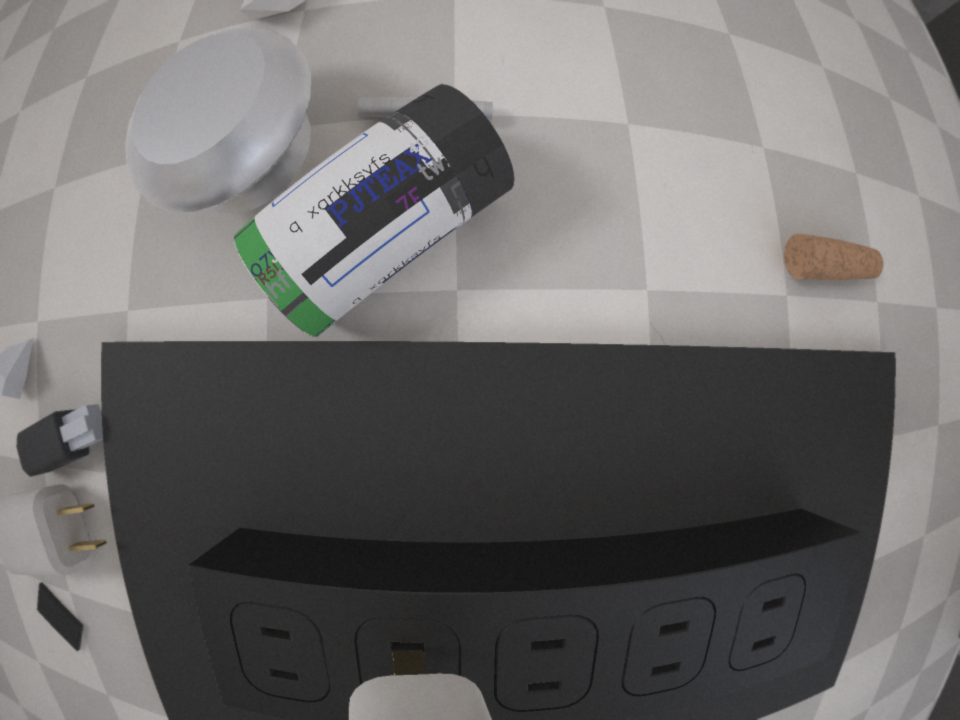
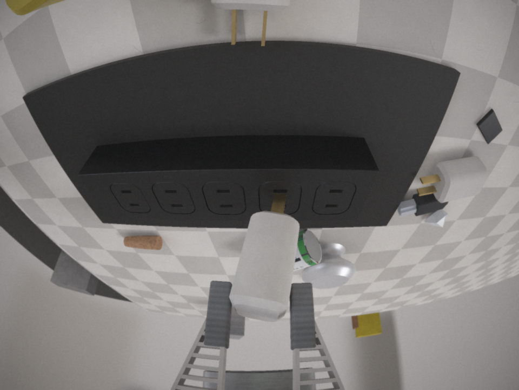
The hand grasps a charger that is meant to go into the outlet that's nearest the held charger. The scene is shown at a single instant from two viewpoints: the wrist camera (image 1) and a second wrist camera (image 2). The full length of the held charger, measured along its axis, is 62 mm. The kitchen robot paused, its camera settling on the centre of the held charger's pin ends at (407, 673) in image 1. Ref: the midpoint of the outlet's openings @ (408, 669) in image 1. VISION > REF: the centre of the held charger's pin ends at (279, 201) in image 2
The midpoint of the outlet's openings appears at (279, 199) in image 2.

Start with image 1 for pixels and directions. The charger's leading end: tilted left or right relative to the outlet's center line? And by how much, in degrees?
10 degrees left

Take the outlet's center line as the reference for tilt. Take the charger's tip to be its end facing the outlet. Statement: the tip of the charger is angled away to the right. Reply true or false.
false
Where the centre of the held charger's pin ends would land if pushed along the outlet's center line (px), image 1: (408, 669)
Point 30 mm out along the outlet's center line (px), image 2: (281, 247)
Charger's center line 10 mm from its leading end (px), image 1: (412, 702)
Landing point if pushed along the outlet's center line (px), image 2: (279, 199)
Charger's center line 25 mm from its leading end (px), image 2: (272, 240)
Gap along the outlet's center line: 2 mm

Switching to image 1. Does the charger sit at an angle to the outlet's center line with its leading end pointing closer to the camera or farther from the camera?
Farther

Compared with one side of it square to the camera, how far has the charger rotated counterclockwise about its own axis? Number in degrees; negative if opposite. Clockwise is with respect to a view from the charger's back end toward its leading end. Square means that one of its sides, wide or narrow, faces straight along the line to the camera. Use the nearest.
-5
